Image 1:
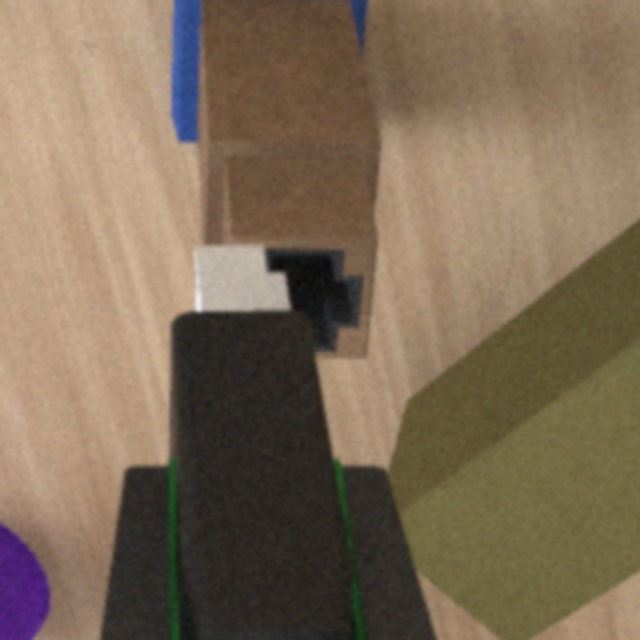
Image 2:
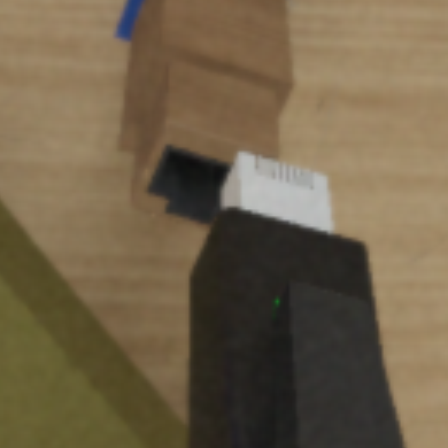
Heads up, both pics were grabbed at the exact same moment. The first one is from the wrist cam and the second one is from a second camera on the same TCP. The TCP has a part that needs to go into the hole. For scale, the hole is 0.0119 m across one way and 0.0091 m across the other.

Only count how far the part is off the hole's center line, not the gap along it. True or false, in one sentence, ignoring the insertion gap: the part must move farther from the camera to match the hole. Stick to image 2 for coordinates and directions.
True, it must move farther from the camera.

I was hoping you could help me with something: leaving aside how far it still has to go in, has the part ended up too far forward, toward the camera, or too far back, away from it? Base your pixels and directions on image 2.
forward

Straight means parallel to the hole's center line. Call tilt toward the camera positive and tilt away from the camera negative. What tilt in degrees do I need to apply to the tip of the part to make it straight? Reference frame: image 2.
-2°

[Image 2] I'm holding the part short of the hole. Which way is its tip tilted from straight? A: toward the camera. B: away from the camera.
A
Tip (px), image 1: (228, 292)
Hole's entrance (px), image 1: (300, 300)
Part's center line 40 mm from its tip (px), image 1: (259, 592)
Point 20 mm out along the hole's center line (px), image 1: (316, 427)
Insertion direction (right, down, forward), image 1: [0.00, -0.49, 0.87]
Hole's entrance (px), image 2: (203, 183)
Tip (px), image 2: (273, 182)
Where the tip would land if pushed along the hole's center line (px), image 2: (271, 149)
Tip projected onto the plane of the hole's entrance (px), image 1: (225, 249)

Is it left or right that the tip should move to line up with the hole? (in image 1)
Right

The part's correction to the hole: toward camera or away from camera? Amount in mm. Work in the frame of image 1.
Away from camera, 7 mm.

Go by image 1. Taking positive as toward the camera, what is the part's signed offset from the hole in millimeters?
+7 mm
